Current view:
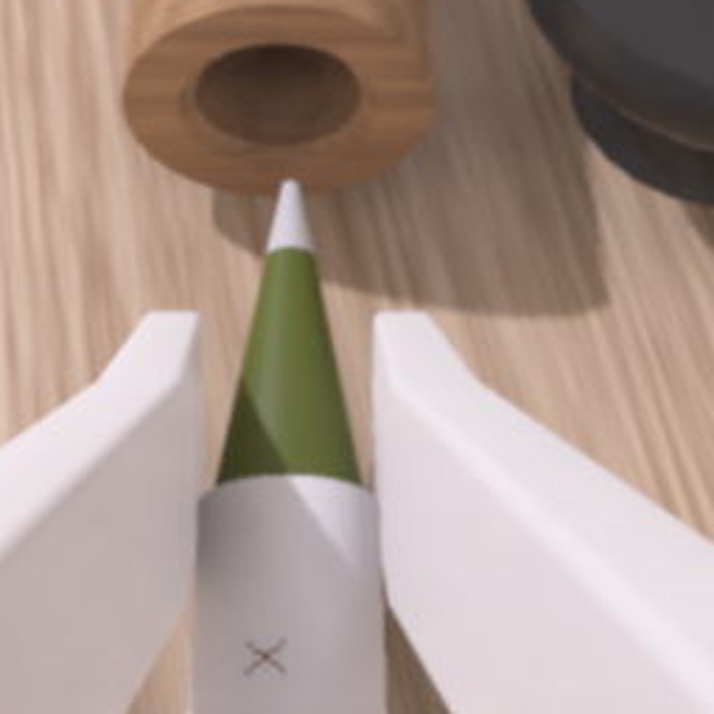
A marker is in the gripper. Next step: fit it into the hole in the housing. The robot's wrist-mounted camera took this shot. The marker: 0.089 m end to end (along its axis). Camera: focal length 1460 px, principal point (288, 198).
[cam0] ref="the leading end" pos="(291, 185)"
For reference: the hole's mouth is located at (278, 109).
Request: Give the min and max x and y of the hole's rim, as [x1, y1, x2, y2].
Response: [194, 55, 361, 158]
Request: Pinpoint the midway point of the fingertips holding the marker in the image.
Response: (288, 412)
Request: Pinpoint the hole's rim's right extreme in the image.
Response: (362, 109)
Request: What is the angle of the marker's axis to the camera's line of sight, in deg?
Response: 58°
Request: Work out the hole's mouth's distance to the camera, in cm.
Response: 17.6 cm
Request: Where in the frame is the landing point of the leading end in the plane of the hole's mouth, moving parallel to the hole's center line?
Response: (291, 107)
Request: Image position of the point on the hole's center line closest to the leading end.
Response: (277, 187)
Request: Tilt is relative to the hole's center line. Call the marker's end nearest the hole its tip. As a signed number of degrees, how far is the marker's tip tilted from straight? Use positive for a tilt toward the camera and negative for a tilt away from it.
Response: +3°
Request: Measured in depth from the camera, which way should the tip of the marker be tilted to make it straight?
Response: Away from the camera
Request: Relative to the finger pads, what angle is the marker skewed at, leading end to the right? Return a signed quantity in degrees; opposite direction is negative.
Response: 0
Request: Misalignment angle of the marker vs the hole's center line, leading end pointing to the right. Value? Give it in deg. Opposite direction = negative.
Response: 0
